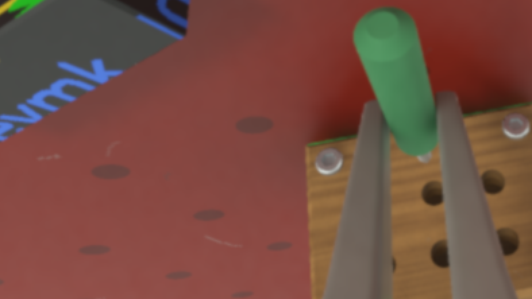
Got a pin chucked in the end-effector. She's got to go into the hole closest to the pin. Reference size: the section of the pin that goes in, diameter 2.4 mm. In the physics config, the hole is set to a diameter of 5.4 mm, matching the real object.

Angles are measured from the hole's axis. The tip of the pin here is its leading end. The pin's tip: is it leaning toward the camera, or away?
away
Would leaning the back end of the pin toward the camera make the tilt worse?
Yes
